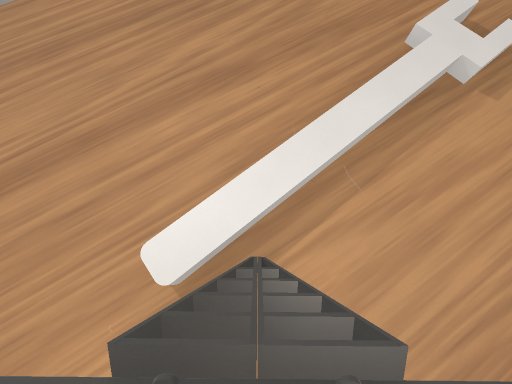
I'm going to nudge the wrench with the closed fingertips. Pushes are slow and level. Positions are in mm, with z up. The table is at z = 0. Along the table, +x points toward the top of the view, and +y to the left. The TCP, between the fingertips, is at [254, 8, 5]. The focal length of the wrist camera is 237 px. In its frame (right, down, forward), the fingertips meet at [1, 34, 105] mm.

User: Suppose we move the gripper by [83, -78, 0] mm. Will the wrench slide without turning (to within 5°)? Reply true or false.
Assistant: true
